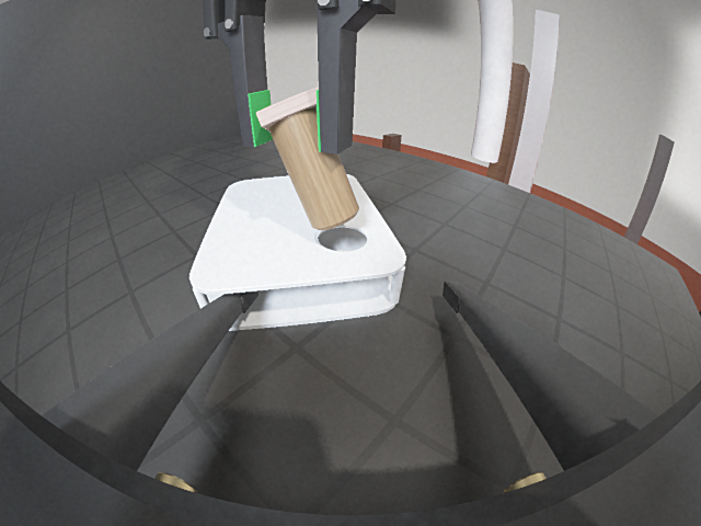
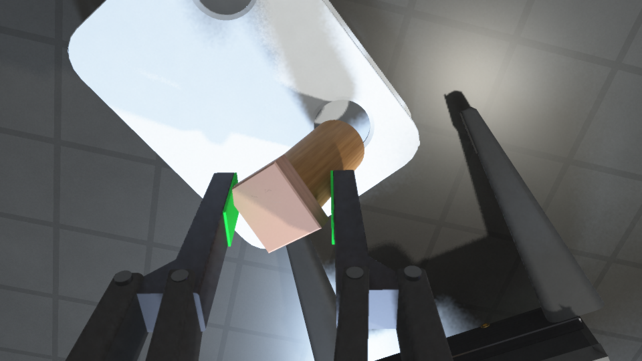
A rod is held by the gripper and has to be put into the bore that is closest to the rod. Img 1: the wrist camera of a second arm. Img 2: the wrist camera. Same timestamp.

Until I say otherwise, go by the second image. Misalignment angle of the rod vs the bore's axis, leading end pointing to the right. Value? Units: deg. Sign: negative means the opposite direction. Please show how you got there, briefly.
Leading end at (339, 145)
50 mm back along its center line: (283, 198)
If it were straight, that would be at (343, 203)
The difference has a component of 61.0 px to the left
At about 2.9 px/mm, that's 61.0 / 2.9 = 21.0 mm
Its tail end leans asin(21.0 / 50) = 25° that way, so its leading end points to the right
Final answer: 25
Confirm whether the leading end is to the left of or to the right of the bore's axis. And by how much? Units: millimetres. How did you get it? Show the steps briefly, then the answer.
Leading end at (339, 145), bore at (342, 127)
Gap along the axis ≈ 10.0 mm
Pushed straight in, it lands at (339, 136)
Its miss has a component of 3.6 px to the left
Scale that way ≈ 2.27 px/mm
Offset = 3.6 / 2.27 = 1.6 mm
Final answer: left, 1.6 mm
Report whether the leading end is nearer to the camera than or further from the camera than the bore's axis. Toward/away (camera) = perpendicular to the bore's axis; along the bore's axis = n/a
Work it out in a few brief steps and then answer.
The second image: leading end at (339, 145), bore at (342, 127)
The first image: leading end at (336, 220), bore at (342, 235)
Let g be the gap along the axis, d the offset away from the second image's camera, and s the offset to the right in the second image
s ≈ -1.6 mm
In the second image it looks 7.2 mm out along the axis: 0.37 g + 0.93 d + 0.01 s = 7.2
In the first image it looks 7.1 mm out along the axis: 0.86 g - 0.48 d - 0.19 s = 7.1
Solving: g = 10.0 mm, d = 3.8 mm
Final answer: further
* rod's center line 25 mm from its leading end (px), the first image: (316, 171)
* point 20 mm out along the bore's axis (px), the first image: (343, 198)
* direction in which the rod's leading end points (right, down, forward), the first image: [0.35, 0.84, 0.41]
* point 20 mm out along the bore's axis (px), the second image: (343, 145)
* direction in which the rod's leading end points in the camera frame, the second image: [0.42, -0.43, 0.80]
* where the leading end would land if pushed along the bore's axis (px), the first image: (336, 238)
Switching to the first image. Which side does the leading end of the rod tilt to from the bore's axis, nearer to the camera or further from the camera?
nearer
